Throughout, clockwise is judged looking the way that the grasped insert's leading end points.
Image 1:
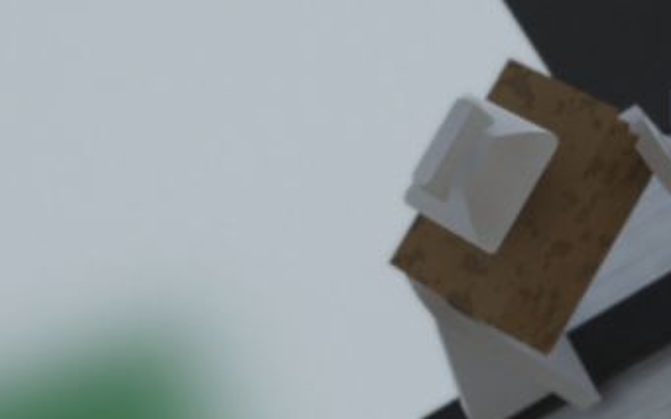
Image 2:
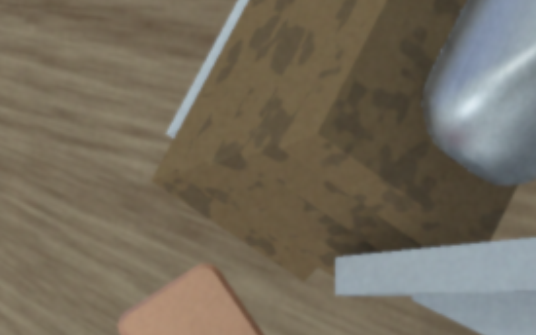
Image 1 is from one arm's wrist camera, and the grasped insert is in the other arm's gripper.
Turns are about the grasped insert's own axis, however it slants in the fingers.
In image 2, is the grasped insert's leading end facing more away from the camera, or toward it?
Away
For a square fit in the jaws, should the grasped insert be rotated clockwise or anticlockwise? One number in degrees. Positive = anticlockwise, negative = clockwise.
29.9
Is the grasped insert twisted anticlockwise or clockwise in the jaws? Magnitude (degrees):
Clockwise, 29.9 degrees
